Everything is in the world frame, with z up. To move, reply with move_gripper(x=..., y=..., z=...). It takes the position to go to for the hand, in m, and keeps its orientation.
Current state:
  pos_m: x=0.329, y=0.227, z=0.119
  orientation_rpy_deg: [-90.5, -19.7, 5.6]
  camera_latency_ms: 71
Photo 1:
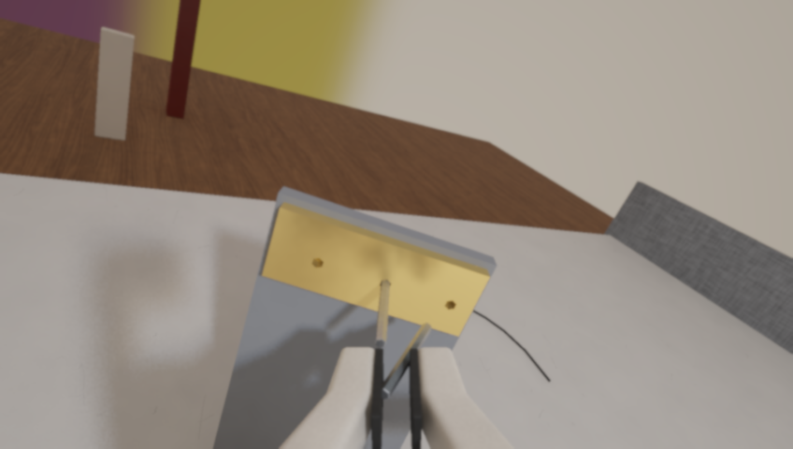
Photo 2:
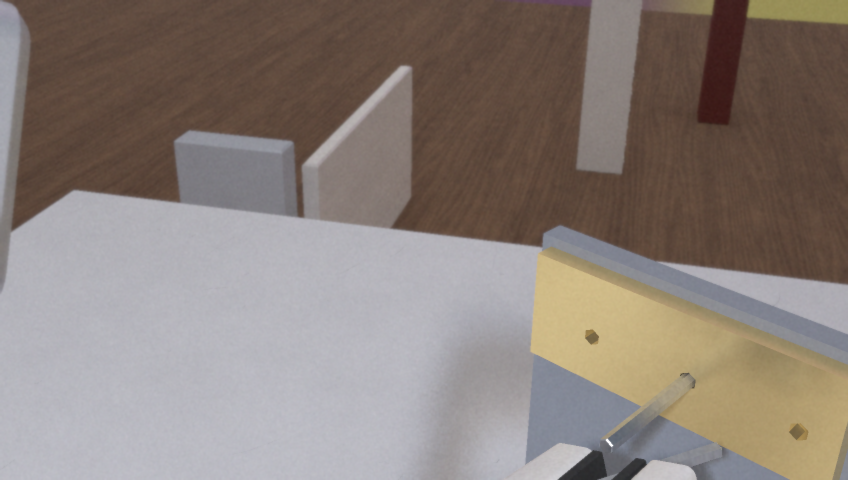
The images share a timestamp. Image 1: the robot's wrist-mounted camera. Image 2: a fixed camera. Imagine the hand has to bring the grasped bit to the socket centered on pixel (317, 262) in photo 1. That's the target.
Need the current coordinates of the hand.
x=0.329, y=0.227, z=0.119
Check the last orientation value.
[-90.5, -19.7, 5.6]
